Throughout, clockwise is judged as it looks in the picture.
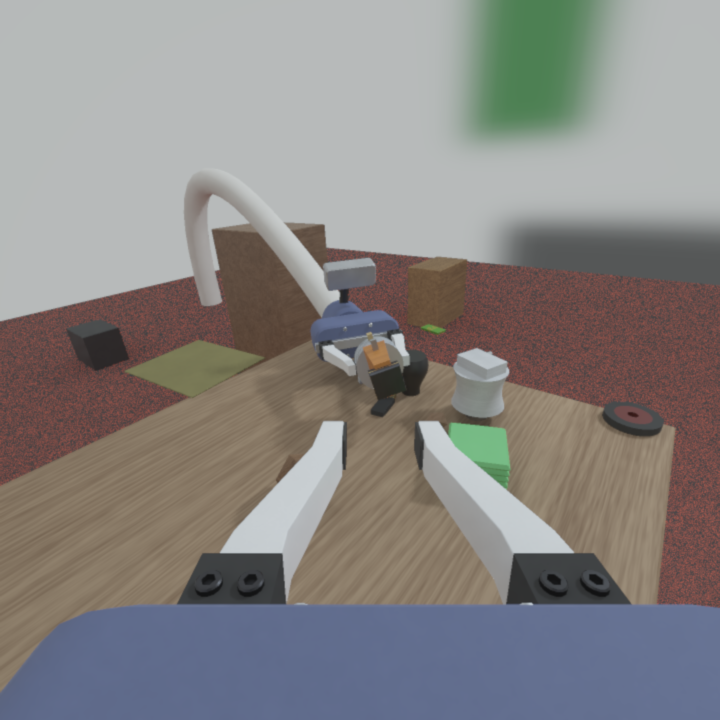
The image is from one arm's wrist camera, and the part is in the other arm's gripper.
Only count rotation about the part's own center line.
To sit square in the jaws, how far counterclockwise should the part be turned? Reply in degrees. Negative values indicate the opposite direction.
-13

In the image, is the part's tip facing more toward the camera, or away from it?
Toward
